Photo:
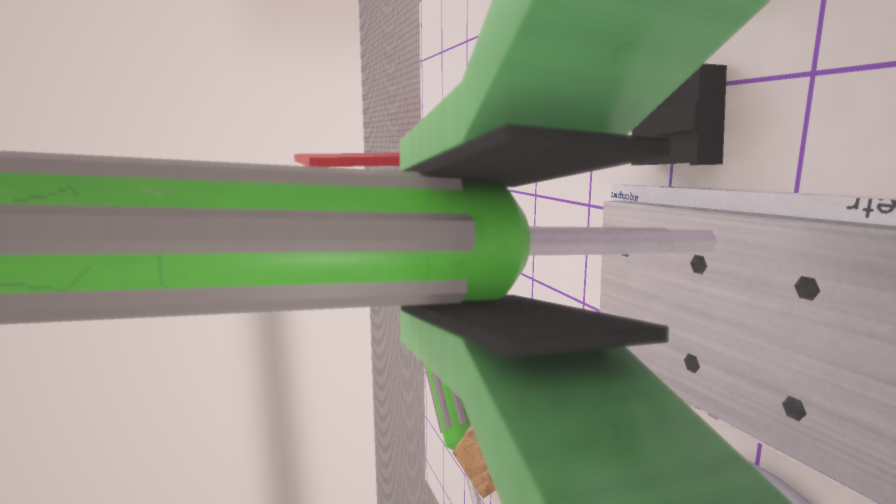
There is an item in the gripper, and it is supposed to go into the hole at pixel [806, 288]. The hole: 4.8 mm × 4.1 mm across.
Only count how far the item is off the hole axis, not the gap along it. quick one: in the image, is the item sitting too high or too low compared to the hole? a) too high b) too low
a
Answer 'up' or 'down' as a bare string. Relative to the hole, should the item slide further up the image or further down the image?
down
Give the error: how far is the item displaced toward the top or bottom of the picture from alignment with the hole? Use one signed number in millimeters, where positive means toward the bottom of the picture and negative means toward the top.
-10.4 mm
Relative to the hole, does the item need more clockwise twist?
Yes.
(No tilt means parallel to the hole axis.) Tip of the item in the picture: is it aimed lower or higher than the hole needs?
lower
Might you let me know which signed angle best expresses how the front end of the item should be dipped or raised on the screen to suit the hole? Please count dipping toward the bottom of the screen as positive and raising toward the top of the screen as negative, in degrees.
-4.1°
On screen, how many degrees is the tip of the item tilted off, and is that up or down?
4.1°, down
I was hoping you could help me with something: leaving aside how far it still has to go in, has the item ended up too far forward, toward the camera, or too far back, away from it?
back
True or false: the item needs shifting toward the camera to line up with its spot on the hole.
True
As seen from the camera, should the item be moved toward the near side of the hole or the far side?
near
